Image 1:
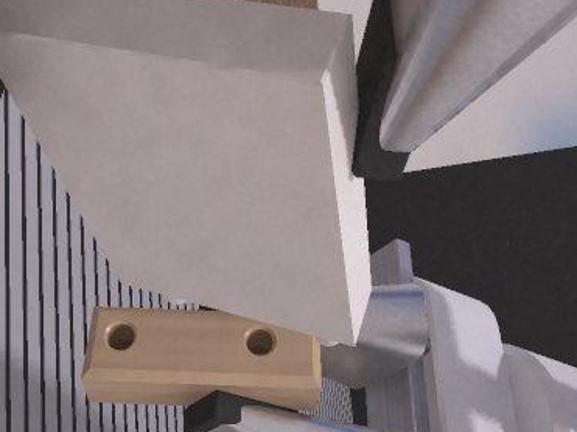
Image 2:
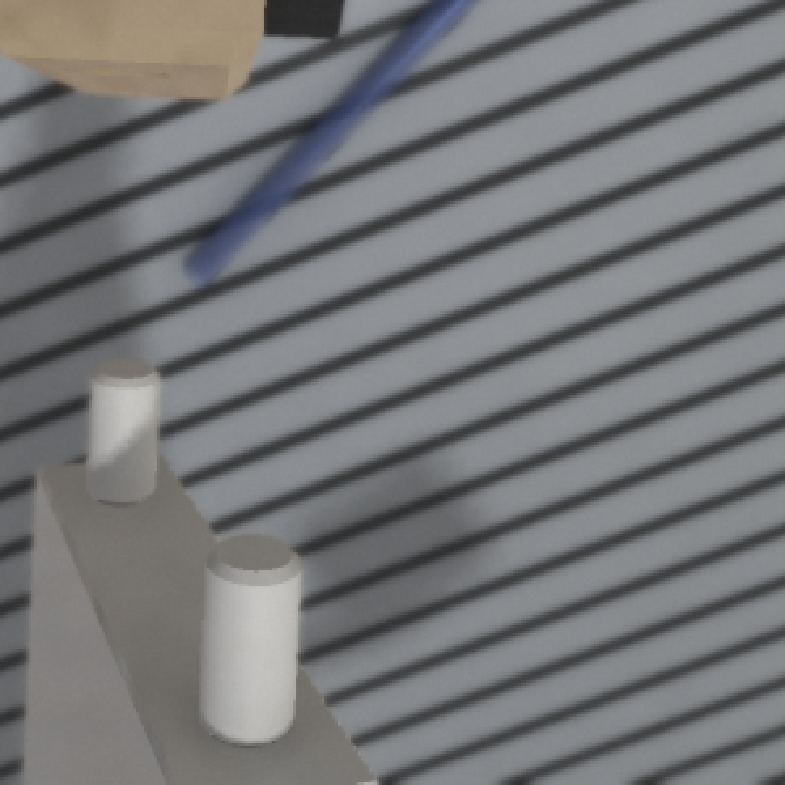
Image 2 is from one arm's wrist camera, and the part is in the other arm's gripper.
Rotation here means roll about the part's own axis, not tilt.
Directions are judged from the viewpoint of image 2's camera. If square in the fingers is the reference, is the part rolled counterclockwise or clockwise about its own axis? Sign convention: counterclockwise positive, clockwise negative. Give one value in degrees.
18
